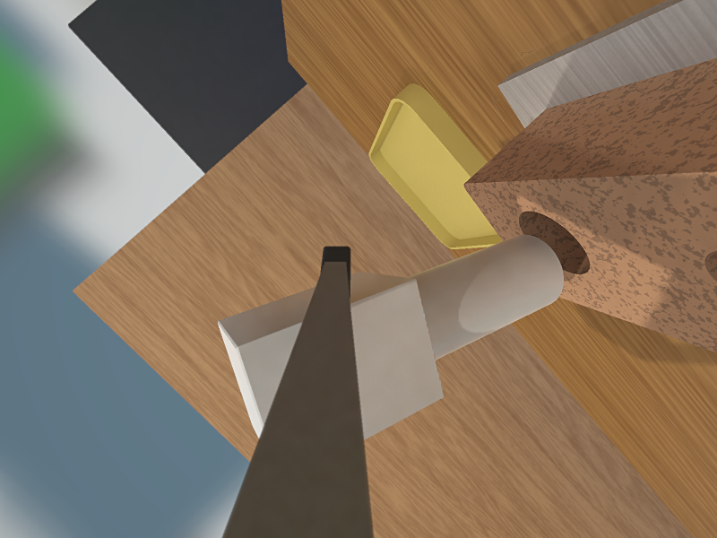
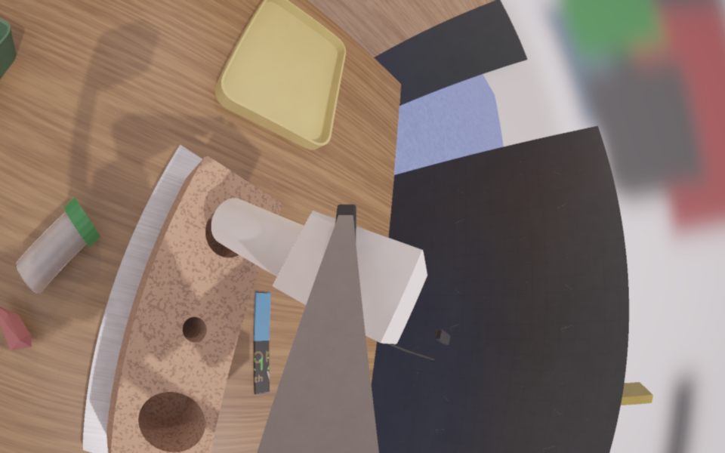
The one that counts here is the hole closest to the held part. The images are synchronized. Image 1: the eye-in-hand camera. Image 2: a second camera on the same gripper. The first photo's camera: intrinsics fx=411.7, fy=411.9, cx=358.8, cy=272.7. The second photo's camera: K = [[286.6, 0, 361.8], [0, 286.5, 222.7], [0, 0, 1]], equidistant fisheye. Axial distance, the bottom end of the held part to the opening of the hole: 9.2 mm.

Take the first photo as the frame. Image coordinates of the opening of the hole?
[552, 243]

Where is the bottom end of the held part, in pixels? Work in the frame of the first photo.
[534, 269]

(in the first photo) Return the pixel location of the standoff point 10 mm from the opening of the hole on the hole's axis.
[532, 261]

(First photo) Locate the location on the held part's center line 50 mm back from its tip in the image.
[428, 314]

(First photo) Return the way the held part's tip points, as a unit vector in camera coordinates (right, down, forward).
[0.87, -0.31, 0.39]

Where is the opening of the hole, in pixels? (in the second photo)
[228, 232]

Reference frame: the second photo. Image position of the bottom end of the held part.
[228, 220]

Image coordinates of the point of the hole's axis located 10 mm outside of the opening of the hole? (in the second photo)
[234, 231]

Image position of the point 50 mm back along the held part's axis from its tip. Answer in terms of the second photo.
[290, 251]

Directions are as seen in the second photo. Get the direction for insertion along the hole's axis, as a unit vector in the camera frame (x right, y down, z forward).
[-0.74, 0.13, 0.66]

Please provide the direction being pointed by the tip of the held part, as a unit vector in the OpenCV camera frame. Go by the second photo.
[-0.87, -0.31, 0.39]

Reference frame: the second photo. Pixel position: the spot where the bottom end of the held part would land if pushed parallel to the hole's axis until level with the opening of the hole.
[223, 222]

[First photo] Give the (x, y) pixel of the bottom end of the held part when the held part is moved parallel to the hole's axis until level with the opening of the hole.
[551, 252]

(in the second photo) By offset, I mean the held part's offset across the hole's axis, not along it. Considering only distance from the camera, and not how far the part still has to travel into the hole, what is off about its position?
It is too close to the camera

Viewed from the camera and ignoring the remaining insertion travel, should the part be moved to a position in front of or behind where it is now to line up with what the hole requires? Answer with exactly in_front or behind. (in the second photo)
behind

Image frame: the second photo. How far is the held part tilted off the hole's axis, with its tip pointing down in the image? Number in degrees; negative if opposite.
-29

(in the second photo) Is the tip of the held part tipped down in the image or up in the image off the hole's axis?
Up

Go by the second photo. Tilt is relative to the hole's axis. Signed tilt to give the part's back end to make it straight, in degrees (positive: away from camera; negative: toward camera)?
-11°

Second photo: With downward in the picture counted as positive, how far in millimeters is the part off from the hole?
-7.1 mm

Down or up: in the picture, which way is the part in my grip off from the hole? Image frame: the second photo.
up

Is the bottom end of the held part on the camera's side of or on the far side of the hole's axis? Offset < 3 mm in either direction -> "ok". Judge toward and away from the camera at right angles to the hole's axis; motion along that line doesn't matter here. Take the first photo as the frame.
Far side

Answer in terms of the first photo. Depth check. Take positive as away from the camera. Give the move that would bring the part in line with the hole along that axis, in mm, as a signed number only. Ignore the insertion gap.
-6.7
